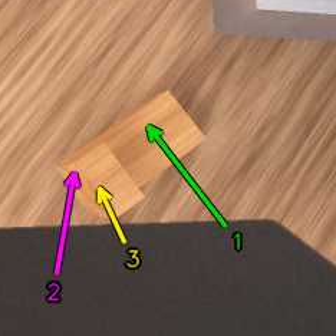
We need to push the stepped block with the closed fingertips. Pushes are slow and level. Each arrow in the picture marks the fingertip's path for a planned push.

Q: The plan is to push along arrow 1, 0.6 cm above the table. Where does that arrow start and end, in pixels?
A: From [224, 225] to [149, 127]

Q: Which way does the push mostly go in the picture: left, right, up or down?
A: up

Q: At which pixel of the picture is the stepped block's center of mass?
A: [123, 159]

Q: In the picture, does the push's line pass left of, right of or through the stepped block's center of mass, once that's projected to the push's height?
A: Right of it

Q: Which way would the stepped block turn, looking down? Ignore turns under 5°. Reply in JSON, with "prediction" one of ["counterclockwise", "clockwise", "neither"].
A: {"prediction": "counterclockwise"}
